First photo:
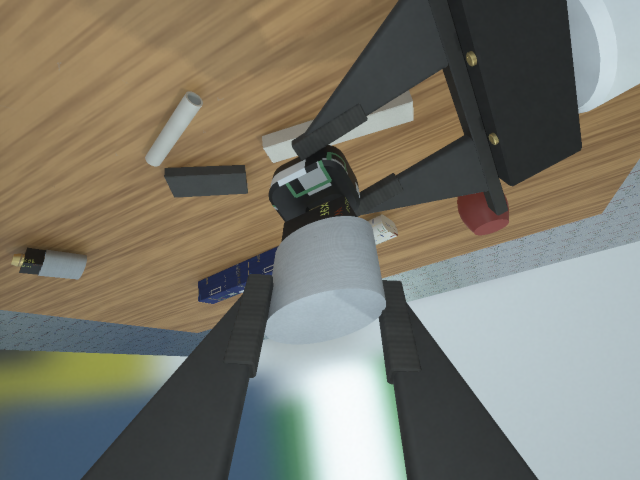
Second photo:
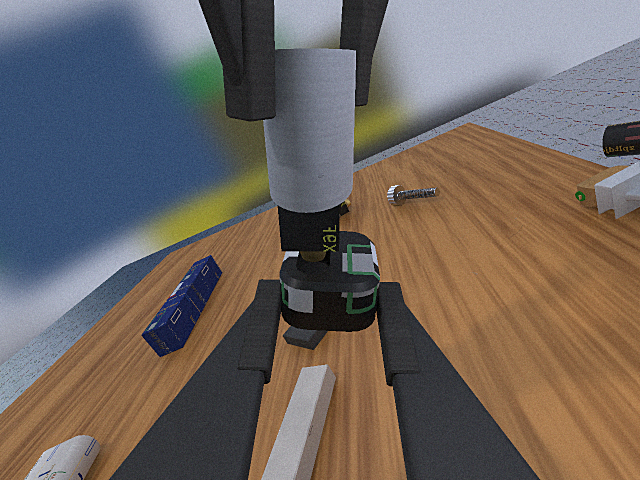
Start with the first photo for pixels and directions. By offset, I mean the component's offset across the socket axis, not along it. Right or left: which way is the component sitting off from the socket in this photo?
left

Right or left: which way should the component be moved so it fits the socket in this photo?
right

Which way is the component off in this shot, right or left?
It's off to the left.

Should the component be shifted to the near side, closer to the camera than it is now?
Yes

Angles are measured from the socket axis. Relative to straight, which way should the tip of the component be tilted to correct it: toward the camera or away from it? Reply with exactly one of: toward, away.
away

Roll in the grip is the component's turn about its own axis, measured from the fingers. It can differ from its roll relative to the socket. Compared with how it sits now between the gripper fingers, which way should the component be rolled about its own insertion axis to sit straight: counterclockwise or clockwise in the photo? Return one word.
clockwise

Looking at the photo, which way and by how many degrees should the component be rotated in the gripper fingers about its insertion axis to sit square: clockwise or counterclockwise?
clockwise, 31°

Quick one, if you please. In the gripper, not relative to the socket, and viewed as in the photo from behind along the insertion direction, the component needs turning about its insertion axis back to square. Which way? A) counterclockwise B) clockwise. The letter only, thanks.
B
